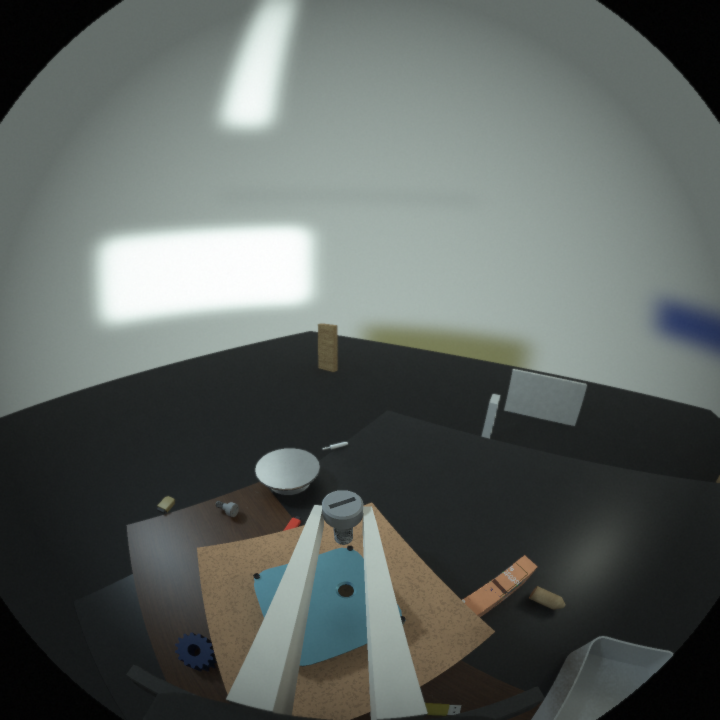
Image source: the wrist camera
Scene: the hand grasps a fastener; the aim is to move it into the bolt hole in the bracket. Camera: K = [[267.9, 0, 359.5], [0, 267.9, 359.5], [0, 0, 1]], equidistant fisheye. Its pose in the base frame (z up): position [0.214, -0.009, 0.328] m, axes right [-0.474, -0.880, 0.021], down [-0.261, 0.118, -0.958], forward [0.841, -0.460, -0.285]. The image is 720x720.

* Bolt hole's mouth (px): [346, 589]
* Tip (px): [343, 538]
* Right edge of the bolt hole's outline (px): [354, 589]
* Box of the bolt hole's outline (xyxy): [337, 583, 354, 596]
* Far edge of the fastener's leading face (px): [343, 531]
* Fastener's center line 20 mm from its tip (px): [343, 519]
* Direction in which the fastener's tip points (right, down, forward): [-0.02, 0.96, 0.29]
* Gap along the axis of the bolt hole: 83 mm
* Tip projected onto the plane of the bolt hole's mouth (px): [345, 589]
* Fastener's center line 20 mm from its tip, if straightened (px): [343, 519]

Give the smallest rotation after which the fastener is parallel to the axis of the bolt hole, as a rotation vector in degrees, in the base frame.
[0, 0, 0]

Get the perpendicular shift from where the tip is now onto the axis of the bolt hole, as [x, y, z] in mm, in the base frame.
[-0.7, 0.0, 0.0]

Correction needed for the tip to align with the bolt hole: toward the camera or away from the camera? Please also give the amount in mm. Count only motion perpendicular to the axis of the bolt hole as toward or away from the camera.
1 mm toward

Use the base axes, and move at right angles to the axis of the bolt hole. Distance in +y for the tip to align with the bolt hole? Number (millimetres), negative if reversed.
0
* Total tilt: 0°
